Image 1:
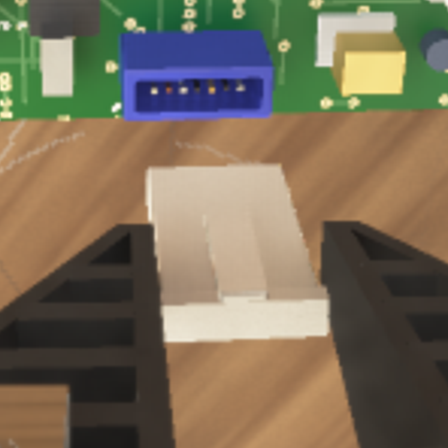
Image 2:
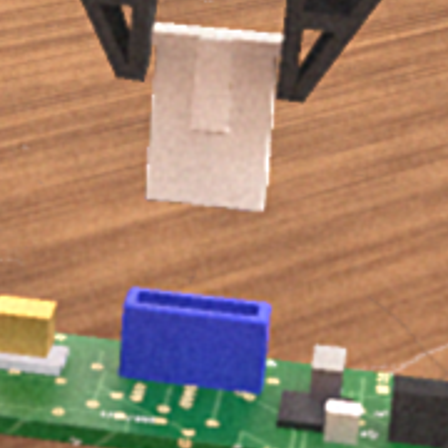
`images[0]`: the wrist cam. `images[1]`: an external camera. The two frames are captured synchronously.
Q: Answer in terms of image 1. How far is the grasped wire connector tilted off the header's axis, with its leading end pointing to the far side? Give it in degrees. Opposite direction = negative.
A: 0

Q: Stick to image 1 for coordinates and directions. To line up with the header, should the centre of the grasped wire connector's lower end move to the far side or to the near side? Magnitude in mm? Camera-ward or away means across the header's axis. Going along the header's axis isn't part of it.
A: 3.7 mm to the near side

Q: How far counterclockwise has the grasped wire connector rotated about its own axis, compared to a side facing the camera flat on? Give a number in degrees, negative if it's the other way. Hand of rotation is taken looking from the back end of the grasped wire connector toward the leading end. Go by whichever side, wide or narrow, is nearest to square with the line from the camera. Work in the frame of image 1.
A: -12

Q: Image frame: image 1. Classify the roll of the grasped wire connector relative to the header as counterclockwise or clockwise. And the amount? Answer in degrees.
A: 0°
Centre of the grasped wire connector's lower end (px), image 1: (213, 179)
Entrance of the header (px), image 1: (198, 95)
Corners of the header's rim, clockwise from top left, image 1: (134, 80), (264, 77), (261, 110), (134, 113)
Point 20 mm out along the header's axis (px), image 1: (217, 181)
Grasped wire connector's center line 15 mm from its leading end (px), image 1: (229, 257)
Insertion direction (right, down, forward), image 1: [-0.07, -0.42, 0.90]
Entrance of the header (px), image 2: (197, 303)
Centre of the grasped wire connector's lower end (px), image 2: (205, 201)
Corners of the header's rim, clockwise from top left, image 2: (138, 290), (260, 304), (257, 317), (134, 302)
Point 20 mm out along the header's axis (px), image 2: (207, 172)
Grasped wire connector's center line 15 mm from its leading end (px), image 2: (212, 102)
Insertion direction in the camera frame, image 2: [-0.04, 0.96, 0.27]
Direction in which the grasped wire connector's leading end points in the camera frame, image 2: [-0.04, 0.96, 0.27]
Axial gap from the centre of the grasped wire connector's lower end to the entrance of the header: 14.3 mm
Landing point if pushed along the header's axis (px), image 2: (197, 294)
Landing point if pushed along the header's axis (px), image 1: (200, 118)

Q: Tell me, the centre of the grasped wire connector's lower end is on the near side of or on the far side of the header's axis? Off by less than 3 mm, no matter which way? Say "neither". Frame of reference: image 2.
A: Far side

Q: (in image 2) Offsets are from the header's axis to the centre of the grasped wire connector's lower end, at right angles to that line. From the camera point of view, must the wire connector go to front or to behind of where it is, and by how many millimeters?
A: To front, 3.7 mm
